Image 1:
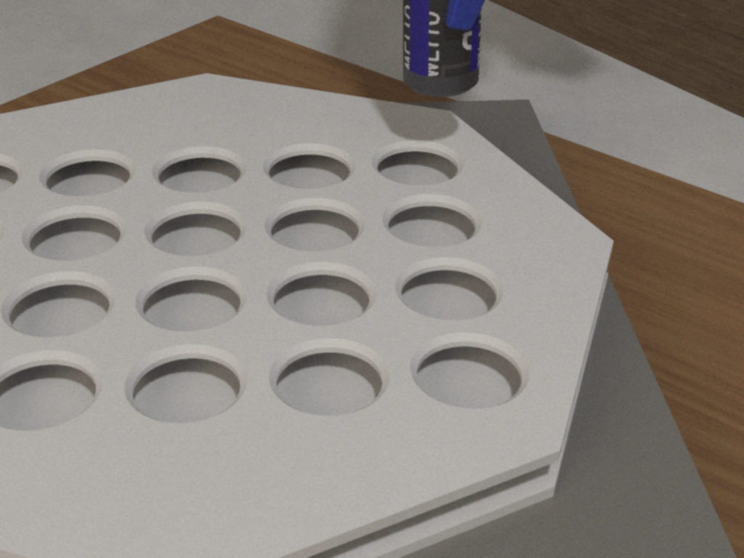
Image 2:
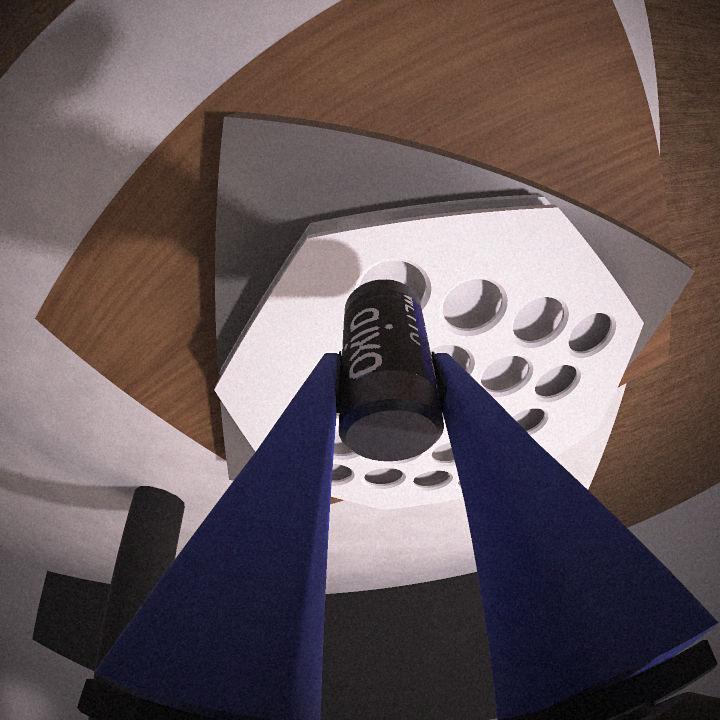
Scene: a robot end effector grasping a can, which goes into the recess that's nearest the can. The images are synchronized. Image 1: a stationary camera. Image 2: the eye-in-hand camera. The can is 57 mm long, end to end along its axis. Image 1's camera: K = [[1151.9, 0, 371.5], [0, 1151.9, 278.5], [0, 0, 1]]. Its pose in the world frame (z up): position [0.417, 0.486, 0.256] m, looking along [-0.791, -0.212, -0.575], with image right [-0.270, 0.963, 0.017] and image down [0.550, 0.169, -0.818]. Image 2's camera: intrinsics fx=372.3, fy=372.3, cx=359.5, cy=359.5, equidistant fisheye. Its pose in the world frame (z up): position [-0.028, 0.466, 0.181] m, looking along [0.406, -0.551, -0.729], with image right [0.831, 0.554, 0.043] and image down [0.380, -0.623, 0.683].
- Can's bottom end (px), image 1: (440, 83)
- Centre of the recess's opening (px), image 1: (417, 162)
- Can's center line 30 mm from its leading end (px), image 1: (442, 6)
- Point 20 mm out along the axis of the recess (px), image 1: (419, 114)
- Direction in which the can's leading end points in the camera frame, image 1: [0.02, 0.84, 0.55]
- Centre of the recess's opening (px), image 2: (393, 292)
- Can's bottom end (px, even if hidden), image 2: (382, 308)
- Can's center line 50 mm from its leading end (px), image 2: (390, 416)
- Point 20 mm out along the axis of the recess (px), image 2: (398, 319)
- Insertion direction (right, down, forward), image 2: [-0.04, -0.68, 0.73]
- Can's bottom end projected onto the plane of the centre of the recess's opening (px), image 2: (376, 271)
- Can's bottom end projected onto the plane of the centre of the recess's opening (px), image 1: (437, 148)
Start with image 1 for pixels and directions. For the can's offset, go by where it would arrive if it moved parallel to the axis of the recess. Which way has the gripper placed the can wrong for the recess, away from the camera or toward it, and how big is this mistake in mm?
Away from the camera, 11.3 mm.
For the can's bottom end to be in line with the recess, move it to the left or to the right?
Left
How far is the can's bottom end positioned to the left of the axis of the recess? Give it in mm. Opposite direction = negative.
-7.2
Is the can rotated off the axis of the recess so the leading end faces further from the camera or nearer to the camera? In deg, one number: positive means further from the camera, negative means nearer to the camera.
-2
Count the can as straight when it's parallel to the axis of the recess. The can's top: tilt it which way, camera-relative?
Toward the camera.
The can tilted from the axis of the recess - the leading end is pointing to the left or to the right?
Right
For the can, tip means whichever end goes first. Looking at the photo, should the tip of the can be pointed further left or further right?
It should be pointed further left.
